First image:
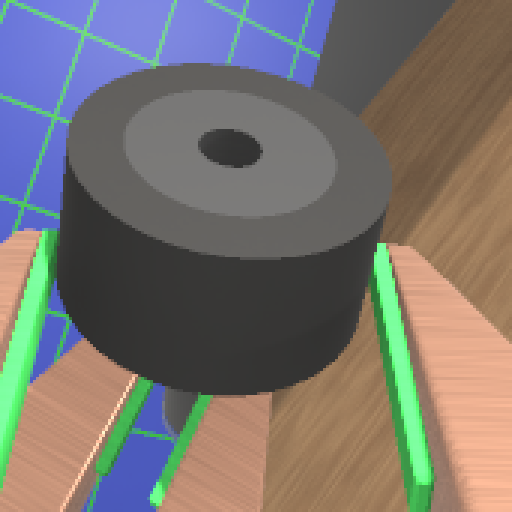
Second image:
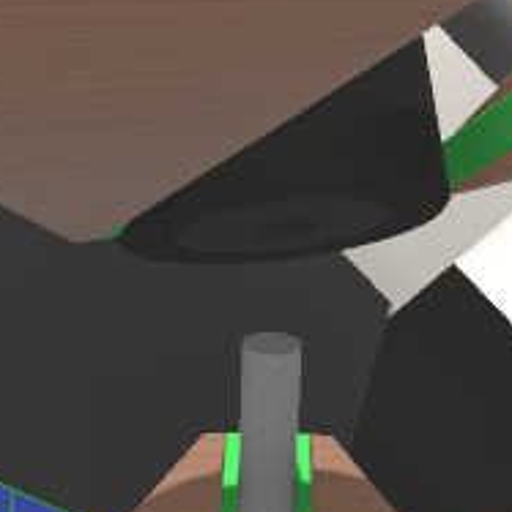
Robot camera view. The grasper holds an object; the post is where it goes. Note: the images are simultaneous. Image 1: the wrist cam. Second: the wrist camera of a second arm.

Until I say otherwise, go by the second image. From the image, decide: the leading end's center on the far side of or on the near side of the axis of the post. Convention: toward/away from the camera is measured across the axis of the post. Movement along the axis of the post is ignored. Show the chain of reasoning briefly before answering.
The second image: leading end at [282, 229], post at [272, 343]
The first image: leading end at [208, 278], post at [222, 270]
Let g be the gap along the axis, d the offset away from the second image's camera, and s the offset to the right in the second image
s ≈ 0.7 mm
In the second image it looks 13.1 mm out along the axis: 0.93 g + 0.38 d = 13.1
In the first image it looks -1.3 mm out along the axis: 0.34 g + 0.9 d - 0.28 s = -1.3
Solving: g = 17.2 mm, d = -7.7 mm
So: Near side

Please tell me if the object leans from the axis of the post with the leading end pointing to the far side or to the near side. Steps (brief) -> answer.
If it were straight, the object would be seen about 75° from end-on
It's seen about 103° from end-on
Its back end leans 103 - 75 = 28° to the far side, so its leading end points to the near side
So: Near side

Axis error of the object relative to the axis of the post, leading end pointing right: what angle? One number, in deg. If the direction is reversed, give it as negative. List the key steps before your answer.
Leading end at [282, 229]
10 mm back along its center line: [272, 147]
If it were straight, that would be at [286, 143]
The difference has a component of 13.6 px left
At about 8.7 px/mm, that's 13.6 / 8.7 = 1.6 mm
Its back end leans asin(1.6 / 10) = 9° that way, so its leading end points right
So: 9
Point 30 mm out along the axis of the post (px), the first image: [238, 185]
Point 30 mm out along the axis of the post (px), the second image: [281, 109]
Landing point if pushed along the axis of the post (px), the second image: [277, 367]
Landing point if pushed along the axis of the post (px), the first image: [202, 319]

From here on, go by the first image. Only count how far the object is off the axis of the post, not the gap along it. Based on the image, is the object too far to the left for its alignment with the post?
Yes

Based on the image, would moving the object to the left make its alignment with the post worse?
Yes
